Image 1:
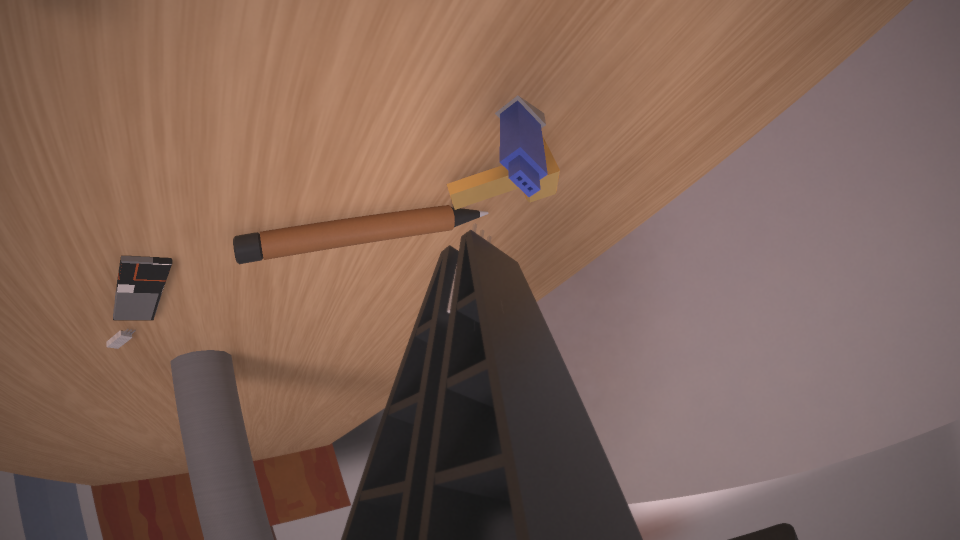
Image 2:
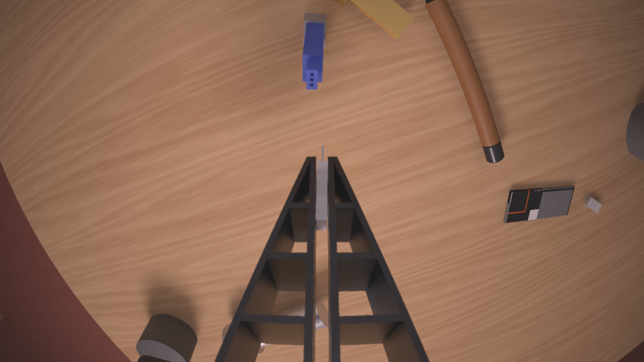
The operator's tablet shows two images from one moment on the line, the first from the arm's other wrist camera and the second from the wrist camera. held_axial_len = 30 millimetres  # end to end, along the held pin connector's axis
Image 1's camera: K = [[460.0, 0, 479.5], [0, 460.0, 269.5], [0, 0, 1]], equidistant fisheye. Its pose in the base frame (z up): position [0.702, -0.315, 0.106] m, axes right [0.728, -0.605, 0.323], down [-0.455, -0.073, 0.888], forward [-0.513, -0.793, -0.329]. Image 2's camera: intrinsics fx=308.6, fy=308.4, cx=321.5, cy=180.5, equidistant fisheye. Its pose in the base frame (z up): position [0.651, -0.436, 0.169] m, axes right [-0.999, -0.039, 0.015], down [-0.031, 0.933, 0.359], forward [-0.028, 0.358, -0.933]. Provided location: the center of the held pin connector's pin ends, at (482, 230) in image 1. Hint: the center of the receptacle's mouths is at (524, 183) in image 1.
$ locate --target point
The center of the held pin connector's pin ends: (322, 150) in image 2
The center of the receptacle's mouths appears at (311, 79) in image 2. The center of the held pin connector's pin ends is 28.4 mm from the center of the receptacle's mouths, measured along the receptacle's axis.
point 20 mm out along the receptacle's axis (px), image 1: (527, 226)
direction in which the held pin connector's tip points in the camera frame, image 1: [0.10, -0.67, 0.74]
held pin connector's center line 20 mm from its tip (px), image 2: (321, 197)
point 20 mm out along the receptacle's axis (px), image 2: (310, 110)
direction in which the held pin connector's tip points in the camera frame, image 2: [0.02, -0.85, 0.53]
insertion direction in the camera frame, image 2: [0.01, -0.79, 0.61]
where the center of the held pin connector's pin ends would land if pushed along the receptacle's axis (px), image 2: (323, 102)
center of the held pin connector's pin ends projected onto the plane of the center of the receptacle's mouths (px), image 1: (485, 168)
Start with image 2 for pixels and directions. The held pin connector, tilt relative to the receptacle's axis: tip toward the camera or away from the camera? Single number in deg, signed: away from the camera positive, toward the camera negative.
-5.1
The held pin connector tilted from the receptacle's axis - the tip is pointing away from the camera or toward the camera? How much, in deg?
5.1 degrees toward
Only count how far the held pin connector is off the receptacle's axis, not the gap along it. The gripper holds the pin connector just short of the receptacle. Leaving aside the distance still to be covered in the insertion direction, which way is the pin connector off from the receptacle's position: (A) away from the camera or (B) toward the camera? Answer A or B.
A
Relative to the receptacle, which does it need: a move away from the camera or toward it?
toward
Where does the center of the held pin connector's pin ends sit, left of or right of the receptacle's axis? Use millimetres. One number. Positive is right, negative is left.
5.0
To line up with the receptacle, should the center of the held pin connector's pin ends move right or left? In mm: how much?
5.0 mm left
